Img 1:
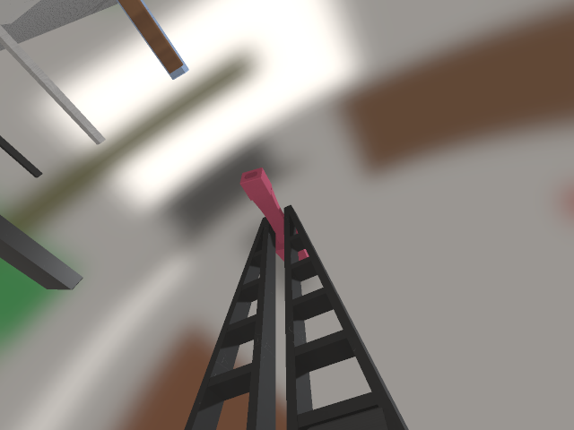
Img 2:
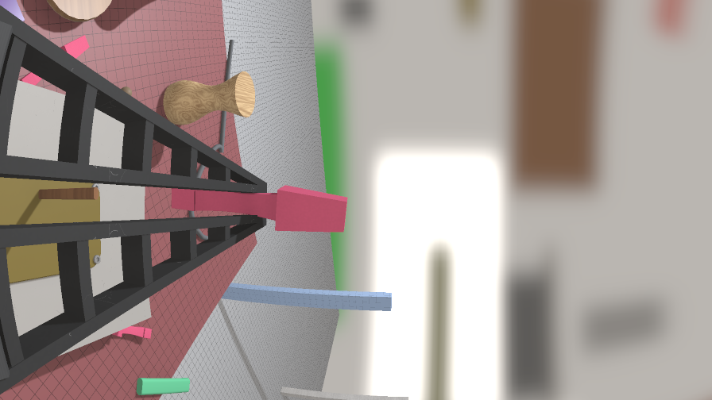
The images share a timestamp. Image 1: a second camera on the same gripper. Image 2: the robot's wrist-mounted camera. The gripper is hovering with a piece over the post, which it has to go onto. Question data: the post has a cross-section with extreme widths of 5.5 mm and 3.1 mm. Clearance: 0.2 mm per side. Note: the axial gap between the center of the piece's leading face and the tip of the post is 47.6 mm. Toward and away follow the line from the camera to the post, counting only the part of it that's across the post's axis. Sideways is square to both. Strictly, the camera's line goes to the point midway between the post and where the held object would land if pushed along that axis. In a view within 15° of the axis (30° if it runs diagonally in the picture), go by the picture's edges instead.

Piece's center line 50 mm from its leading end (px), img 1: (292, 245)
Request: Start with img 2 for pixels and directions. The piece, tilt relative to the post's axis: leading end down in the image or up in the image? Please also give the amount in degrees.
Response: Up, 6 degrees
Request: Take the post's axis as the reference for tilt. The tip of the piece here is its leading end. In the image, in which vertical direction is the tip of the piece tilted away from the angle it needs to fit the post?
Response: Up
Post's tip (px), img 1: (176, 69)
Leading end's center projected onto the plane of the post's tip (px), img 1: (177, 68)
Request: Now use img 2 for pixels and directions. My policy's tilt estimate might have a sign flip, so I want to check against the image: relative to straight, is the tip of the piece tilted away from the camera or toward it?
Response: The tip is tilted toward the camera.
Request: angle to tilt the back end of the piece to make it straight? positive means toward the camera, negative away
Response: +8°
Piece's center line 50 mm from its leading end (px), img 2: (297, 208)
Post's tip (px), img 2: (96, 193)
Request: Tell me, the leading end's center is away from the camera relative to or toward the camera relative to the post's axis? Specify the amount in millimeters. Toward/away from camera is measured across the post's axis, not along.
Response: Away, 3.4 mm
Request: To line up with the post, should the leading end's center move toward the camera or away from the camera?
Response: Toward
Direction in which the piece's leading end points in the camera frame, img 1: [-0.36, -0.67, -0.65]
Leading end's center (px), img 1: (250, 175)
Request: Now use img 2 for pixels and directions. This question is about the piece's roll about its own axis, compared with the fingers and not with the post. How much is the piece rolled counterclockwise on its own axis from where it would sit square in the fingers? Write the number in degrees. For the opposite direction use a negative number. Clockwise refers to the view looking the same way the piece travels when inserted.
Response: 10
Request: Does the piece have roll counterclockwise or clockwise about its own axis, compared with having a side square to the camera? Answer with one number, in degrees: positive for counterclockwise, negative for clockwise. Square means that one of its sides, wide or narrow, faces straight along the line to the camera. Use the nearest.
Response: 12
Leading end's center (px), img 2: (175, 194)
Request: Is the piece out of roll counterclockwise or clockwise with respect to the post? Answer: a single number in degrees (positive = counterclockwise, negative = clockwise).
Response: 10
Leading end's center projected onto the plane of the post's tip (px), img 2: (101, 195)
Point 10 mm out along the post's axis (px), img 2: (109, 193)
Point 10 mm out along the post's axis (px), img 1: (195, 96)
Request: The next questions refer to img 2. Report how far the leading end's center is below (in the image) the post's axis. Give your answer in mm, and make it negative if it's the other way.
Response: 0.8
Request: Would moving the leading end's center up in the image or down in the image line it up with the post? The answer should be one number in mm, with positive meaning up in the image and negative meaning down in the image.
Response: 0.8
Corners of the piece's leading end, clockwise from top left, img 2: (171, 183), (180, 181), (179, 204), (171, 208)
